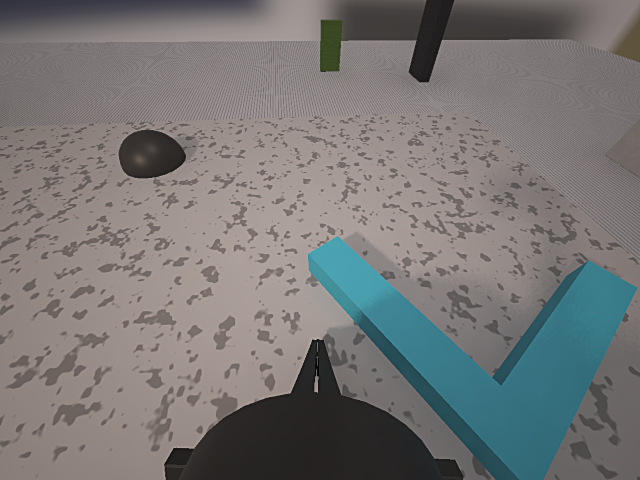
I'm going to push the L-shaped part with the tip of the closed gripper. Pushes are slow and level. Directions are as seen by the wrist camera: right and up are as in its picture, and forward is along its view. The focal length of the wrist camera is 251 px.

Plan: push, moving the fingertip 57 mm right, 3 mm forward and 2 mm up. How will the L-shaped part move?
It slides along with almost no turn.

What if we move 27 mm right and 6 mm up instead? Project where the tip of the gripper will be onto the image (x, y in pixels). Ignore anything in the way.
[361, 337]

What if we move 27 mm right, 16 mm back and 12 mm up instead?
[367, 338]
